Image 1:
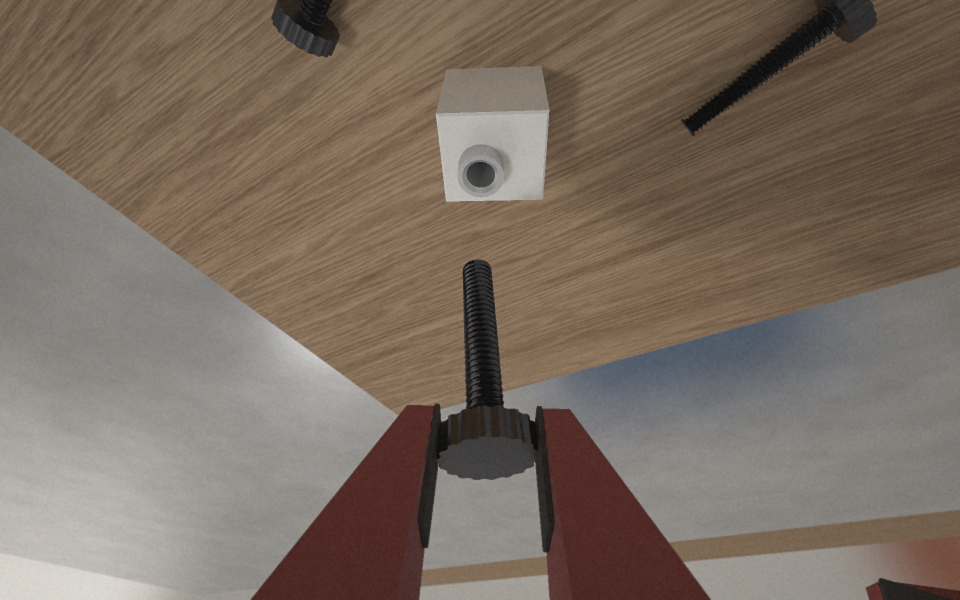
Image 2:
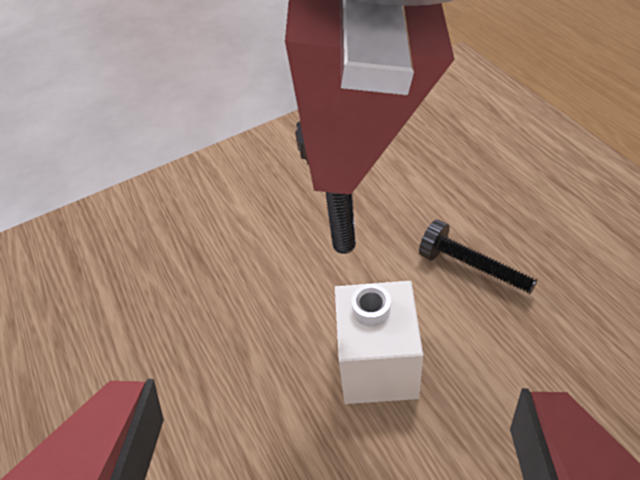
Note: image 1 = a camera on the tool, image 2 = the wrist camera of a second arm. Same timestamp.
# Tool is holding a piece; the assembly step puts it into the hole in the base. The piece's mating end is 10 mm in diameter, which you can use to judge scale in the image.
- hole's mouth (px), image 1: (480, 177)
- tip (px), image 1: (476, 269)
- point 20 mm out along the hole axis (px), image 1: (478, 206)
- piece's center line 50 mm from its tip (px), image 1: (484, 400)
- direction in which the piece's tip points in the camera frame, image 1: [-0.05, -0.72, 0.69]
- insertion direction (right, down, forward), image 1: [0.03, -0.72, 0.69]
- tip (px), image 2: (344, 244)
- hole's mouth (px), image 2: (371, 300)
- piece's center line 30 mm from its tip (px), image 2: (339, 198)
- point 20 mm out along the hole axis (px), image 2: (370, 274)
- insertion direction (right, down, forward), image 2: [0.08, 0.63, 0.77]
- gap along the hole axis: 41.6 mm
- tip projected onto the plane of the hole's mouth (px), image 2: (349, 301)
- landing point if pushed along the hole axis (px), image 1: (480, 199)
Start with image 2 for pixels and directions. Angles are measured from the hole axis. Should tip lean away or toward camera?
toward
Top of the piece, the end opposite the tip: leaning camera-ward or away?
Camera-ward
